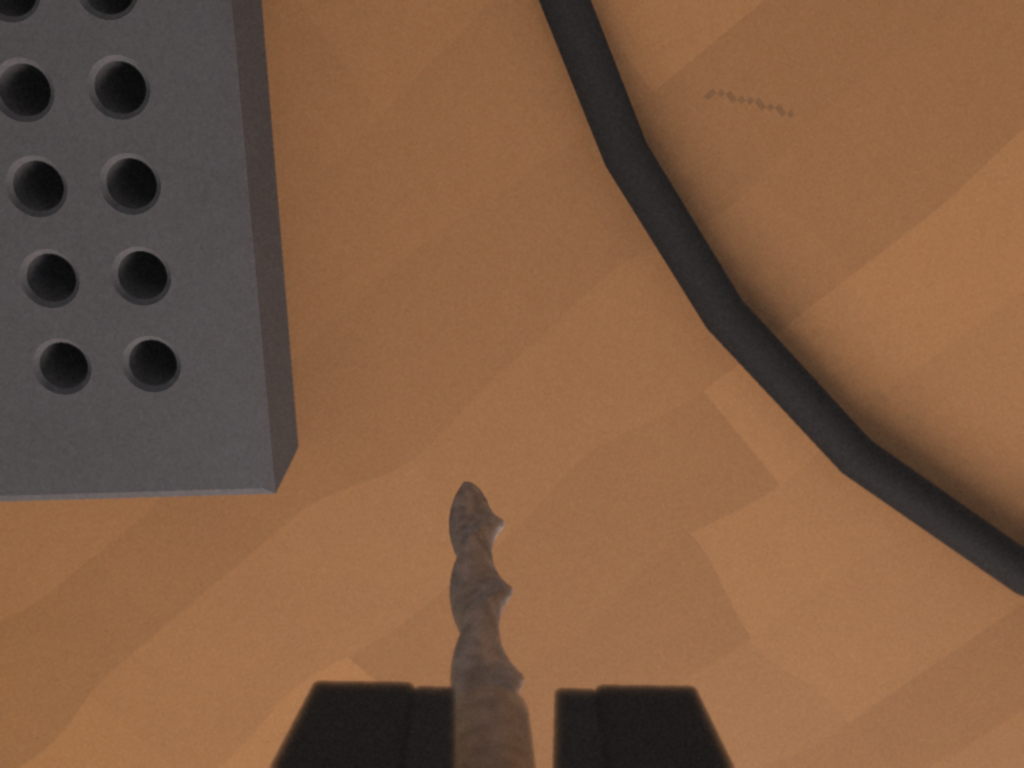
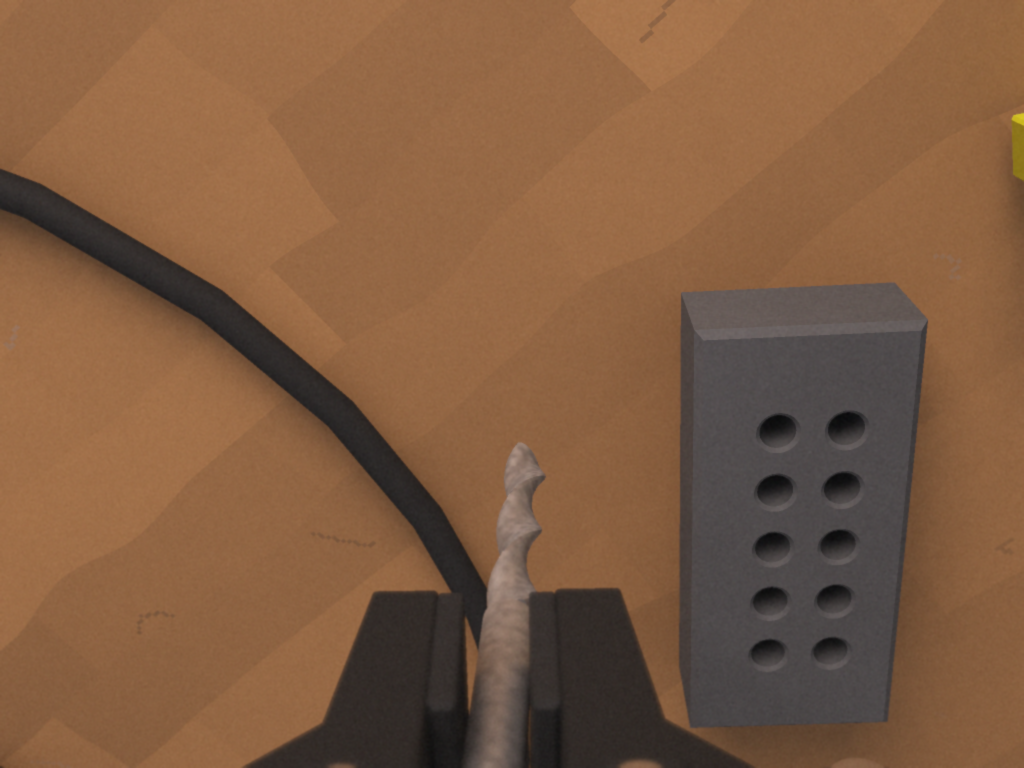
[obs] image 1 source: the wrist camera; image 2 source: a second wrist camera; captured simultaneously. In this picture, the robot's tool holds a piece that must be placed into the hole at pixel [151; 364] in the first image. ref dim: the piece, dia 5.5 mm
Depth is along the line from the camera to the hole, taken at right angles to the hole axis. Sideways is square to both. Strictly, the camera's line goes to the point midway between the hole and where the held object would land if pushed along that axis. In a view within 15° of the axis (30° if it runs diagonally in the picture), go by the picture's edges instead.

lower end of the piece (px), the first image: (475, 504)
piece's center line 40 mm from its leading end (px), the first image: (491, 740)
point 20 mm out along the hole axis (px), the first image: (94, 415)
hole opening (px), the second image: (778, 433)
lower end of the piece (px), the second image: (526, 459)
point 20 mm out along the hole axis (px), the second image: (806, 497)
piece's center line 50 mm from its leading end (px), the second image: (501, 699)
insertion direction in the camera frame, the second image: [0.02, -0.41, 0.91]
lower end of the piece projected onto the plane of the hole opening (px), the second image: (528, 388)
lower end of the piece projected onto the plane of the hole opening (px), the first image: (478, 430)
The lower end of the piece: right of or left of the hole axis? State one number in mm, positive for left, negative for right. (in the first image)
-38.2
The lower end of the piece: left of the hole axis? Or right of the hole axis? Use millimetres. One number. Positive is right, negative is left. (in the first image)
38.2
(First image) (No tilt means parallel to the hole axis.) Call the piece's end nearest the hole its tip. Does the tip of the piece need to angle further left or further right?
Further right
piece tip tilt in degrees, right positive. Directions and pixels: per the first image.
-3
